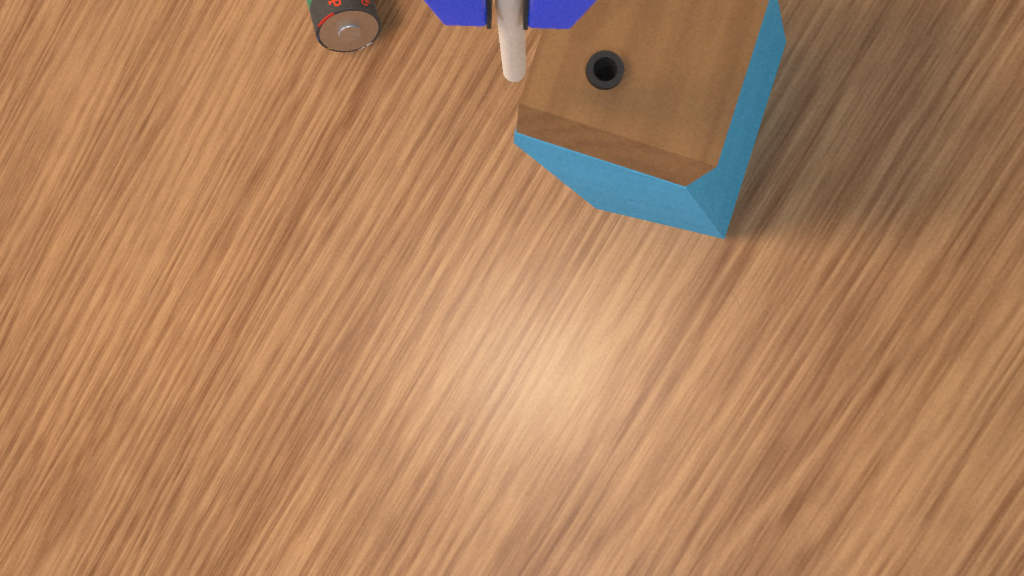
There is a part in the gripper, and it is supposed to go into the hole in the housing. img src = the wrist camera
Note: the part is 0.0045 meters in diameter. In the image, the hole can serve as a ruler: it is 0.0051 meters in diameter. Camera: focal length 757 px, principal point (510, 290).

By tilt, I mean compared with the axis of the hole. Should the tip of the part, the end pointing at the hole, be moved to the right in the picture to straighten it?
No
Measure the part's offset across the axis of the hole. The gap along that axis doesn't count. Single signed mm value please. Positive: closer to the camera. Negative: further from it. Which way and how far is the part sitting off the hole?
8.2
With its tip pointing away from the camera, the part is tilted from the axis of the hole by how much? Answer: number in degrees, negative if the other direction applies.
-1
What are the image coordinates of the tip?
(514, 70)
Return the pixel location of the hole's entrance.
(605, 69)
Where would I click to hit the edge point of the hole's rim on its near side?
(602, 80)
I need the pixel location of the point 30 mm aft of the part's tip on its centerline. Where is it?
(510, 6)
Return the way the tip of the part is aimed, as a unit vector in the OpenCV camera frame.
[0.03, 0.04, 1.00]
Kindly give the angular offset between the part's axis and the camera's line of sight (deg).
19 degrees
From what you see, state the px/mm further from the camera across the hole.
4.8
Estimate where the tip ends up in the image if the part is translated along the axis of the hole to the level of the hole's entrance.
(513, 85)
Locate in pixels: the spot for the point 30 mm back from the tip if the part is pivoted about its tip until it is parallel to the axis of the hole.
(518, 10)
